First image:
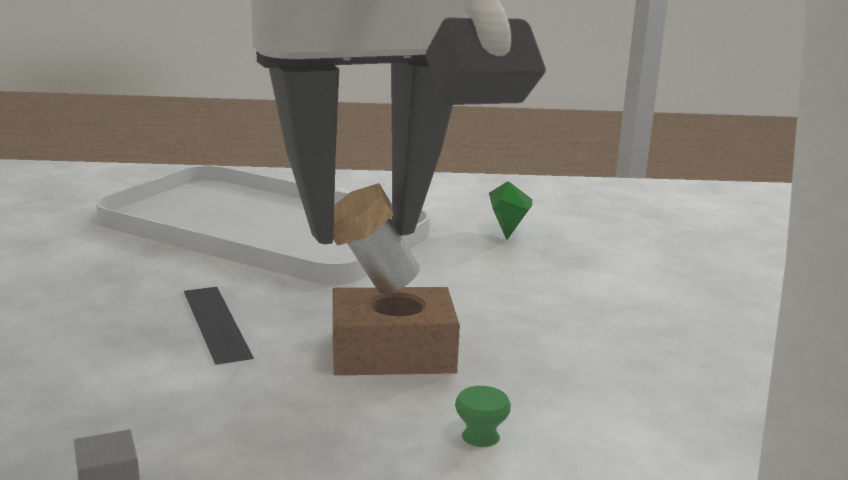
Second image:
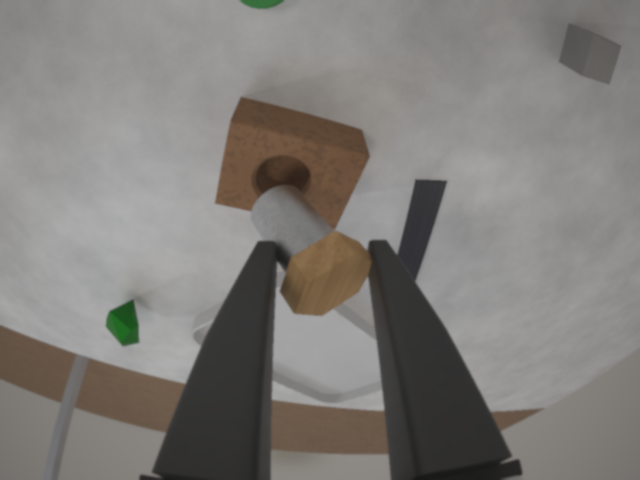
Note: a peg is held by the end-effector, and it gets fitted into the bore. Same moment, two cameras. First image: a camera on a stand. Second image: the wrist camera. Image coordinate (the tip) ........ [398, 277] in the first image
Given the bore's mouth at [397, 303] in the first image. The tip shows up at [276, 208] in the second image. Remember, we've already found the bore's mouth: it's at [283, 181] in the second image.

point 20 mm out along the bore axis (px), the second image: [281, 205]

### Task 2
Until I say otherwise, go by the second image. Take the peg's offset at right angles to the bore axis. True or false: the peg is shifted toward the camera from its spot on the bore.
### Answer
False
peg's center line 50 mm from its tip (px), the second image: [330, 280]
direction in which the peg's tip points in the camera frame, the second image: [-0.53, -0.66, 0.53]
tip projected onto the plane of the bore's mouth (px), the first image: [397, 298]

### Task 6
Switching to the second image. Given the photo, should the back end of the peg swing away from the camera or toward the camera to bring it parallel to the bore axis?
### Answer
toward
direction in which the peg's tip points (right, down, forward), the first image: [0.47, 0.78, 0.41]
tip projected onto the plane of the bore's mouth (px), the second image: [278, 192]

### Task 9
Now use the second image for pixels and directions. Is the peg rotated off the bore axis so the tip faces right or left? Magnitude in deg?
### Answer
left, 30.8°

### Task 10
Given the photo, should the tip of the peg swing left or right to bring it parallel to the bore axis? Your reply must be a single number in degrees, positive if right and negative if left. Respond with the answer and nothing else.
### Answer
+30.8
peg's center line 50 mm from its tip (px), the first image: [356, 211]

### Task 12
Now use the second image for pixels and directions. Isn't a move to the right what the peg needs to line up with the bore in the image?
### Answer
Yes

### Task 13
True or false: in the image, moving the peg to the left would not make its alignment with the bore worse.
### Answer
False

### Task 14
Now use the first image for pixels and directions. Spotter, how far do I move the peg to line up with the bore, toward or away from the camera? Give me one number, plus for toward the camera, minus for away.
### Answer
+7.5 mm
